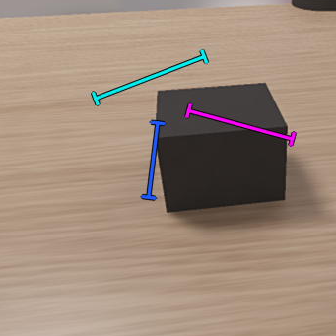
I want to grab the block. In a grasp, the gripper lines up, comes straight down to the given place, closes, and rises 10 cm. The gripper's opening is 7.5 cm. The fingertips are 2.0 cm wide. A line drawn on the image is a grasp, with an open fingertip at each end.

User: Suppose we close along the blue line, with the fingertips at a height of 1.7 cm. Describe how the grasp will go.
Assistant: It's held firmly, and lifts cleanly.
